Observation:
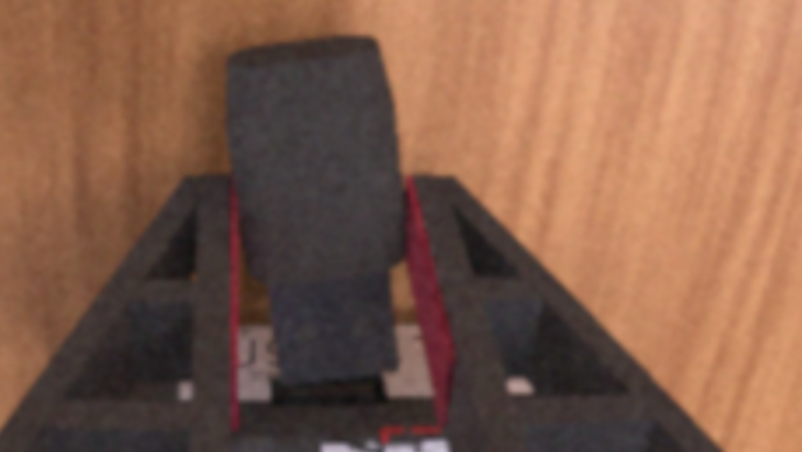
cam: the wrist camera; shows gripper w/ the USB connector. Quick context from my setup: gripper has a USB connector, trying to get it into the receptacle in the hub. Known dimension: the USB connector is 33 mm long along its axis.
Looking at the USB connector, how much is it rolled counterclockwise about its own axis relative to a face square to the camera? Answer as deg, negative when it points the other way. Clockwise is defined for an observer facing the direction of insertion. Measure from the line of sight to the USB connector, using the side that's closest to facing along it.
+1
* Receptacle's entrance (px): [328, 390]
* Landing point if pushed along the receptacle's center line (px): [337, 390]
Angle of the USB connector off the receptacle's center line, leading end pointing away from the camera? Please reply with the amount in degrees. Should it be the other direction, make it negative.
-11
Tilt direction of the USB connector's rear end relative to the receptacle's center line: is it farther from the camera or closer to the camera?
Farther
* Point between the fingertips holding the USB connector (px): [319, 206]
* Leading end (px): [338, 369]
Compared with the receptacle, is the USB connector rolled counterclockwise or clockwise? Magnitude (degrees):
Clockwise, 1°
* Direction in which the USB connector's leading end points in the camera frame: [0.13, 0.93, 0.34]
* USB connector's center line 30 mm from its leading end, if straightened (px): [356, 105]
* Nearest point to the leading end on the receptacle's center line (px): [330, 369]
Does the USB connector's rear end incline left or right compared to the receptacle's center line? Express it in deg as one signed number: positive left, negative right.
+9
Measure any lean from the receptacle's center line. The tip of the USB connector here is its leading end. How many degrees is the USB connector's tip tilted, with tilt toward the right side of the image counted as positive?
9°
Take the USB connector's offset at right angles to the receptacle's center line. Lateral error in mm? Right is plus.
0.9 mm
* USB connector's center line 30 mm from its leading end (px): [306, 83]
